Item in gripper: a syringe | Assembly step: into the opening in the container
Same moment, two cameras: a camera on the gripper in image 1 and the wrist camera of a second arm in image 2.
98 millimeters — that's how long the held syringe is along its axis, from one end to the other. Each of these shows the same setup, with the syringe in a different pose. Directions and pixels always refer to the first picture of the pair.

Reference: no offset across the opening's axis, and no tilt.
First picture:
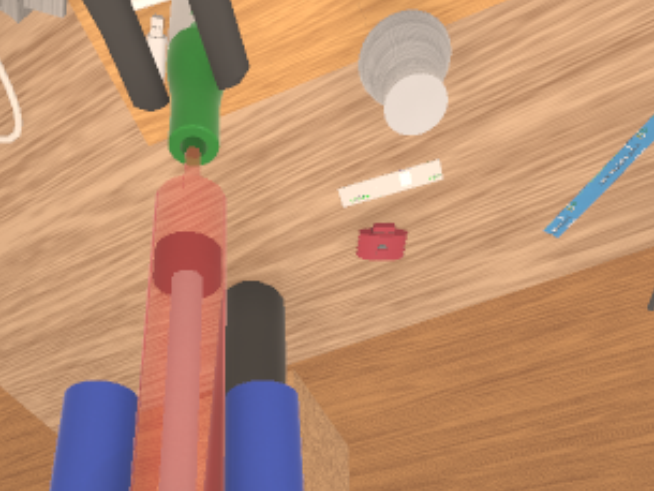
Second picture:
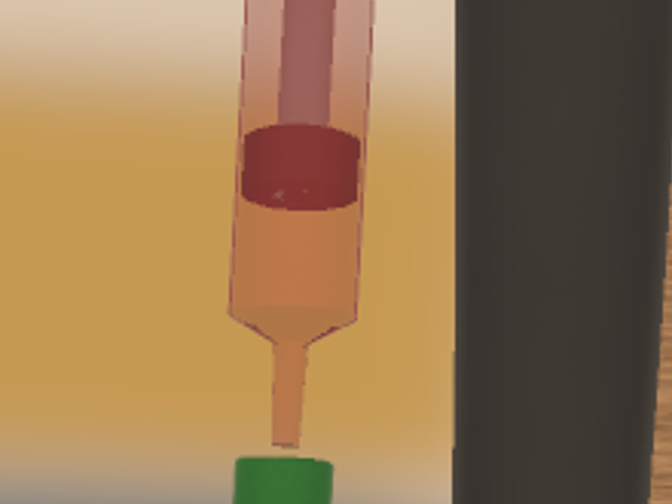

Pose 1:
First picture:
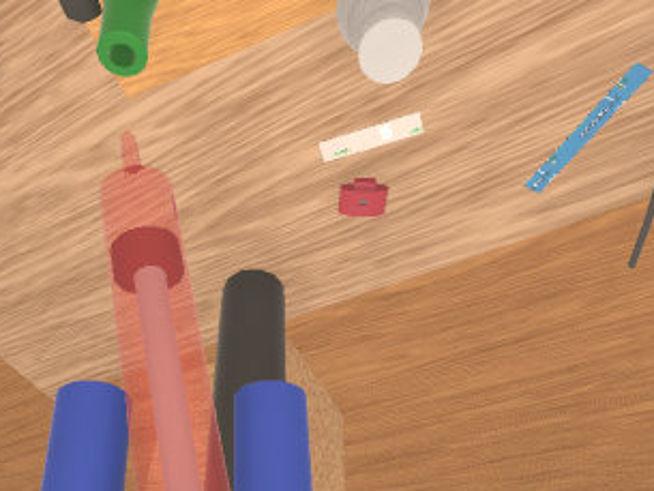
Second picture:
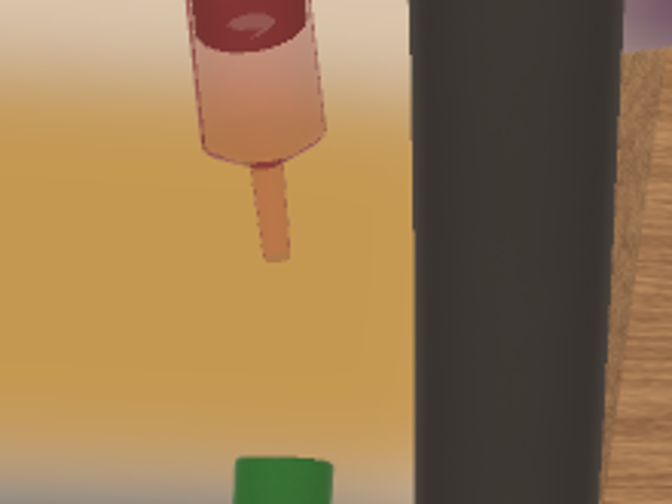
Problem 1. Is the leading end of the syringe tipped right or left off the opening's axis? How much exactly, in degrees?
11 degrees left

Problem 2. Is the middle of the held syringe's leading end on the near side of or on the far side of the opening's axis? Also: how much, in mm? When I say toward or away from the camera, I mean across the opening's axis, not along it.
1.1 mm to the far side
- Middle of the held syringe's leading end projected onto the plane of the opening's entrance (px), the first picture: [136, 63]

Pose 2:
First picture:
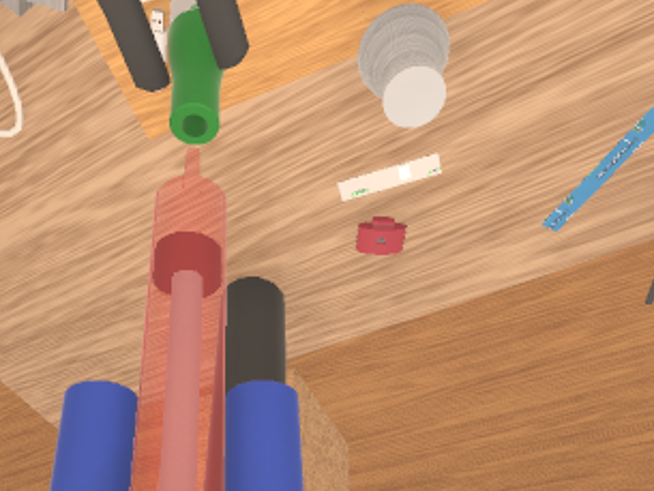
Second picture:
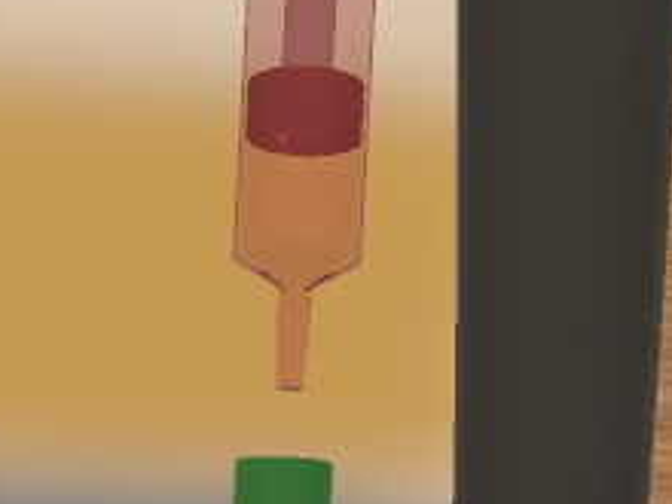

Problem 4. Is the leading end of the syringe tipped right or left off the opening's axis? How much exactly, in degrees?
0 degrees

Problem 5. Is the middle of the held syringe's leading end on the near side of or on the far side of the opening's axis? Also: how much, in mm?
0.4 mm to the far side
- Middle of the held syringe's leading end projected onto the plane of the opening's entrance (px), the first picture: [194, 127]

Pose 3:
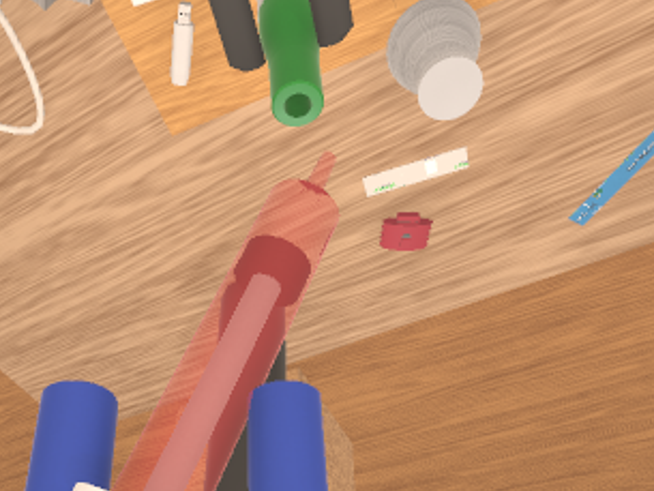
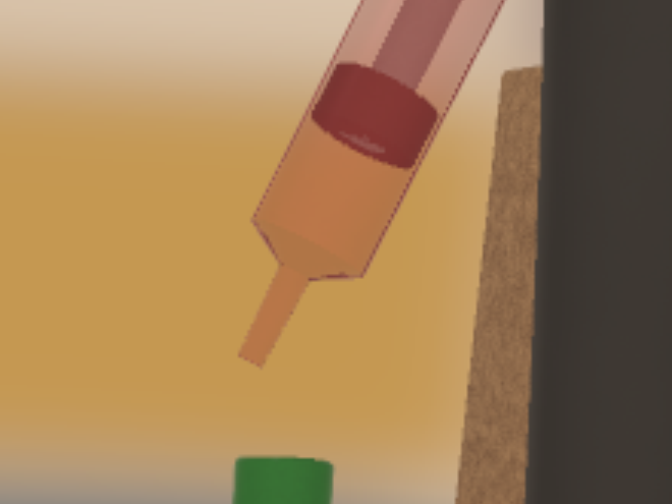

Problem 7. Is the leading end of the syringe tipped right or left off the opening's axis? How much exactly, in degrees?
25 degrees right

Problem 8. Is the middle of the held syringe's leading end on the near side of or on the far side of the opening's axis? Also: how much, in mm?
4.7 mm to the far side
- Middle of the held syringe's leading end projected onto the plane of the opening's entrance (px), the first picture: [324, 119]
